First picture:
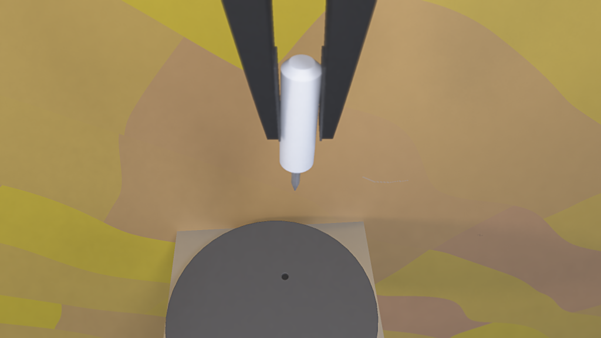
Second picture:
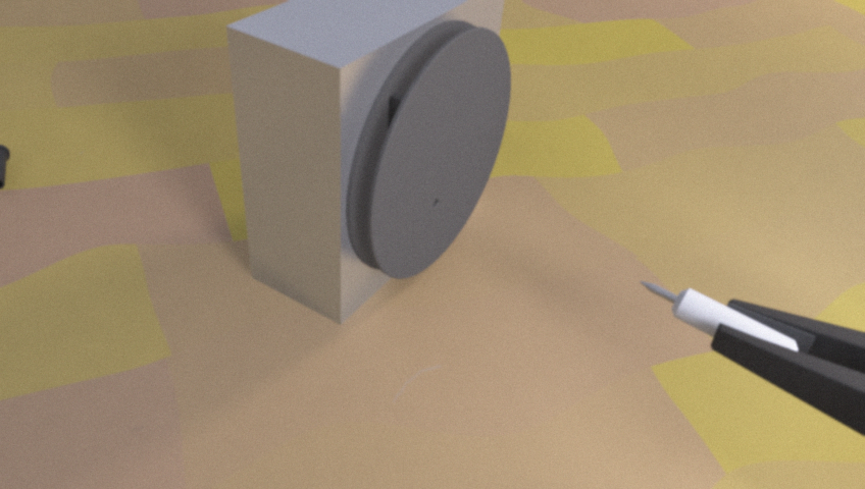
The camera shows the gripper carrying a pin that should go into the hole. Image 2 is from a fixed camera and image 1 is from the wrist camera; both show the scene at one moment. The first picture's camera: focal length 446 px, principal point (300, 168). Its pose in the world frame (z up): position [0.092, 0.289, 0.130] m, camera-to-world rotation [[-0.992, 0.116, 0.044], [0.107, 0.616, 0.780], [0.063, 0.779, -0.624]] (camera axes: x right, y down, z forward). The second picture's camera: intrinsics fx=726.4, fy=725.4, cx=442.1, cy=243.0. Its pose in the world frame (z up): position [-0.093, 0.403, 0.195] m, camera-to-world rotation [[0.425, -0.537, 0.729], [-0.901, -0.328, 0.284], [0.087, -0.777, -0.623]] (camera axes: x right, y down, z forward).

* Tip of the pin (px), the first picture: (294, 190)
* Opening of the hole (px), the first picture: (285, 276)
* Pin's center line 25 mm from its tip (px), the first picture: (297, 135)
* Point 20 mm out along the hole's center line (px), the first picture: (283, 256)
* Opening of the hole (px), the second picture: (436, 203)
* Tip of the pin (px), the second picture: (640, 281)
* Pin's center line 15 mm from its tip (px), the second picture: (682, 303)
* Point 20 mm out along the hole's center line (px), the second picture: (481, 223)
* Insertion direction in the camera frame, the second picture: [-0.85, -0.39, 0.36]
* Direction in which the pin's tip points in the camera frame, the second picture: [-0.82, -0.45, 0.36]
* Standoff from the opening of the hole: 81.4 mm
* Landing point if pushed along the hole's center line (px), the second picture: (430, 192)
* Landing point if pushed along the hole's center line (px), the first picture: (296, 290)
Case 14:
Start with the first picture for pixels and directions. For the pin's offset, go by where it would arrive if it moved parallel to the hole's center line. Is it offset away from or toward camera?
Toward
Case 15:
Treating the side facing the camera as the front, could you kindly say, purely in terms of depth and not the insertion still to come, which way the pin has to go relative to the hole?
Toward the back
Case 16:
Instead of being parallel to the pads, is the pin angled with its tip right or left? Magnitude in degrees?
2.8° left
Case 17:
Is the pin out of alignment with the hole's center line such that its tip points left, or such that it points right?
Left
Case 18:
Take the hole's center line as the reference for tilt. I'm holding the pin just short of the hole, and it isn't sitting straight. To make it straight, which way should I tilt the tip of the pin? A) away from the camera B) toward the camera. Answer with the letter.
A
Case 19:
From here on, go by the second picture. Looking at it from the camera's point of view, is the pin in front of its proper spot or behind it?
front
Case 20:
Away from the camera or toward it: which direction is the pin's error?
Toward the camera.
